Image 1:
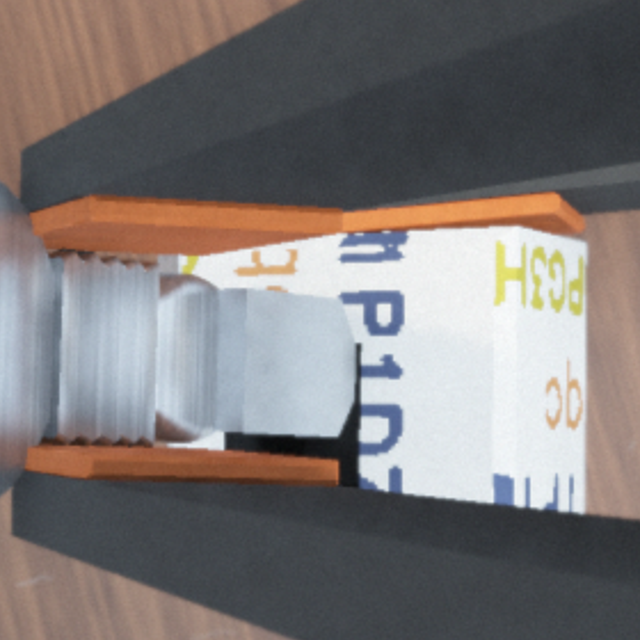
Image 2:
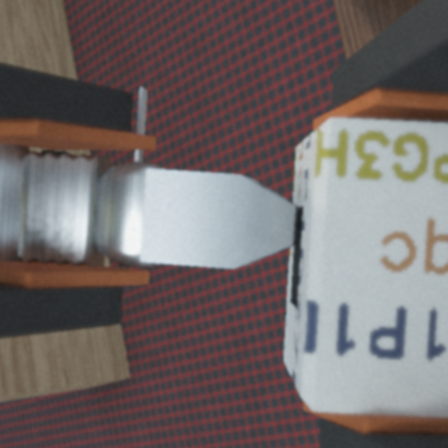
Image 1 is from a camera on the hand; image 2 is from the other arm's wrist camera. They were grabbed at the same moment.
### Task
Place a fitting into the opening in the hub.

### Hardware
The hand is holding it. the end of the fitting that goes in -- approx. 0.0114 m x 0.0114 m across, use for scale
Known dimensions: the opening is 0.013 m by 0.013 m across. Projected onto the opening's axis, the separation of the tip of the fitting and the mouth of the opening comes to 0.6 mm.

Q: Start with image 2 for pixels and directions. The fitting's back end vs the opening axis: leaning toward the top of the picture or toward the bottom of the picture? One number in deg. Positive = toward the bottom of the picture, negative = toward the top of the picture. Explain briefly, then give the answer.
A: Tip at [296, 225]
30 mm back along its center line: [68, 209]
If it were straight, that would be at [58, 212]
The difference has a component of 4.5 px toward the top of the picture
At about 7.75 px/mm, that's 4.5 / 7.75 = 0.6 mm
Its back end leans asin(0.6 / 30) = 1° that way, so its tip points toward the bottom of the picture
Final answer: -1
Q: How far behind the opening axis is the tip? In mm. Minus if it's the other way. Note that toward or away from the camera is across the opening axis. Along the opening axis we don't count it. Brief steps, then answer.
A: Image 2: tip at [296, 225], opening at [296, 256]
Image 1: tip at [331, 370], opening at [290, 415]
Let g be the gap along the axis, d the offset away from image 2's camera, and s the offset downward in image 2
s ≈ -3.9 mm
In image 2 it looks 0.3 mm out along the axis: 1.0 g + 0.08 d = 0.3
In image 1 it looks -3.4 mm out along the axis: 0.46 g + 0.89 d - 0.01 s = -3.4
Solving: g = 0.6 mm, d = -4.2 mm
Final answer: -4.2
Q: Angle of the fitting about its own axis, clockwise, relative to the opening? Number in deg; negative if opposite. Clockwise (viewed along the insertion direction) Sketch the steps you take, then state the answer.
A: Across its tip, its midline runs from [294, 244] to [297, 206]
Matched to the opening, that would run from [294, 244] to [297, 206]
So it's rolled about 0°
Final answer: 0
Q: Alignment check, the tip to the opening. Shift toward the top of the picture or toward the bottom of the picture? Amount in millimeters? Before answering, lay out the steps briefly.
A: Tip at [296, 225], opening at [296, 256]
Gap along the axis ≈ 0.6 mm
Pushed straight in, it lands at [301, 225]
Its miss has a component of 30.5 px toward the top of the picture
Scale that way ≈ 7.86 px/mm
Offset = 30.5 / 7.86 = 3.9 mm
Final answer: down, 3.9 mm
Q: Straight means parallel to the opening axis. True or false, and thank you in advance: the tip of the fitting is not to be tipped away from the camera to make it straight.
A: False
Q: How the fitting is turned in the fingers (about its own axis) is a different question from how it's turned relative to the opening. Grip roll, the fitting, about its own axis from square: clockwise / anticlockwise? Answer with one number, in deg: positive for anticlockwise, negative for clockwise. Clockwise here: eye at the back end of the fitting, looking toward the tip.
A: 0
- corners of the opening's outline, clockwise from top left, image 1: [226, 342], [361, 342], [359, 493], [223, 483]
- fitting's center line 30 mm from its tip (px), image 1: [86, 351]
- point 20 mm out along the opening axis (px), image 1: [171, 411]
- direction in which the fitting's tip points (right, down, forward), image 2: [0.97, 0.08, -0.23]
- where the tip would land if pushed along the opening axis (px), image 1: [334, 371]
